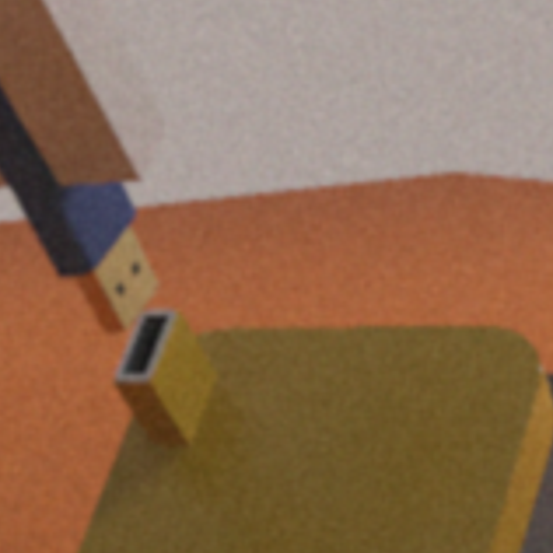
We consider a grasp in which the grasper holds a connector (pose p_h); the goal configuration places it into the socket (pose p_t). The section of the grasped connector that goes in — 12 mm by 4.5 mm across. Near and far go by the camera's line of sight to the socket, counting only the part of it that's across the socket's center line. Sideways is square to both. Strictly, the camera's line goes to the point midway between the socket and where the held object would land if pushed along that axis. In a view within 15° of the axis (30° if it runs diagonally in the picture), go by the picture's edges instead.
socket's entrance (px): (145, 345)
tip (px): (132, 311)
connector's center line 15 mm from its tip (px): (90, 229)
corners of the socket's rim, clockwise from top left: (144, 315), (169, 314), (145, 375), (120, 375)
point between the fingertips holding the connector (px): (49, 163)
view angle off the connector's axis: 66°
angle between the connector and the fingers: 17°
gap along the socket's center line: 0.96 cm
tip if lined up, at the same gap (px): (121, 305)

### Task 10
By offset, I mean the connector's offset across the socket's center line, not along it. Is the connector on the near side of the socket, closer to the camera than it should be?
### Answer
Yes

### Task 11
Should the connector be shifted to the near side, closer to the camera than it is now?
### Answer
No

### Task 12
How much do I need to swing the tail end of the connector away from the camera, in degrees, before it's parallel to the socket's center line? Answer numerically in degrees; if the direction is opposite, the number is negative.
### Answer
-16

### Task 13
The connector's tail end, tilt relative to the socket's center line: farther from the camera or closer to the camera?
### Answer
farther

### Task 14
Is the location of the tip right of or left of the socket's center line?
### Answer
right

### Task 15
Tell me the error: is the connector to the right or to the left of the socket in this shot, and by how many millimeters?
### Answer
To the right, 1.1 millimeters
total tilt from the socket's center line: 17°
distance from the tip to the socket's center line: 0.28 cm
